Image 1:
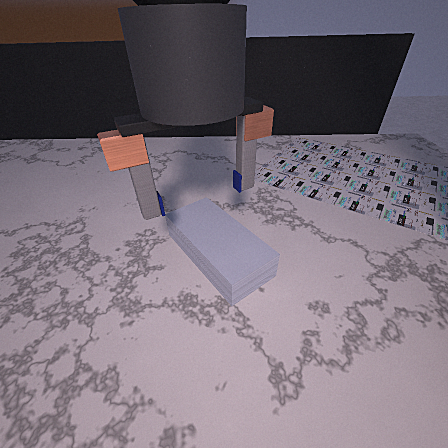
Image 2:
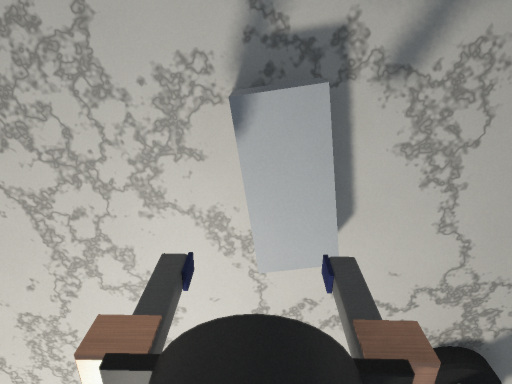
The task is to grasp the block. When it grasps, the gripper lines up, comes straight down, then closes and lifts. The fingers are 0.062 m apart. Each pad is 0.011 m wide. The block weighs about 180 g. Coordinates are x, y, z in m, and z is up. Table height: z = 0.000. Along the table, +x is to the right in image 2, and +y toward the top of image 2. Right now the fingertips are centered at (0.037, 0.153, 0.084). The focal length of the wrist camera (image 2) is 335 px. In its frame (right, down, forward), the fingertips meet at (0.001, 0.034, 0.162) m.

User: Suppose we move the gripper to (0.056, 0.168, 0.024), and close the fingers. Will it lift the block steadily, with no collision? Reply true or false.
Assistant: true

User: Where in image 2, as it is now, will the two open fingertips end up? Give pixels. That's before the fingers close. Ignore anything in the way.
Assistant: (240, 186) and (339, 188)

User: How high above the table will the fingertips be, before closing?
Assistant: 0.024 m

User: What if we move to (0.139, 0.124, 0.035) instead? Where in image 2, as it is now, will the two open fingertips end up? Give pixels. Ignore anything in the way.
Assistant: (368, 256) and (464, 257)

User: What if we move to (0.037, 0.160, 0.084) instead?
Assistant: (192, 248) and (323, 250)

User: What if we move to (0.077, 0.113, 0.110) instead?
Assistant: (278, 368) and (413, 371)

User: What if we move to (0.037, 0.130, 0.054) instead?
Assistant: (206, 265) and (310, 267)

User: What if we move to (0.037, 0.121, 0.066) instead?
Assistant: (203, 289) and (312, 291)

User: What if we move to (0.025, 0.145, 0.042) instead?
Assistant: (189, 232) and (291, 234)

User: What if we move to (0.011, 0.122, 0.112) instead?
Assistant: (129, 356) and (268, 359)

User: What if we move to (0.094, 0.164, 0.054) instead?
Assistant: (305, 214) and (418, 216)
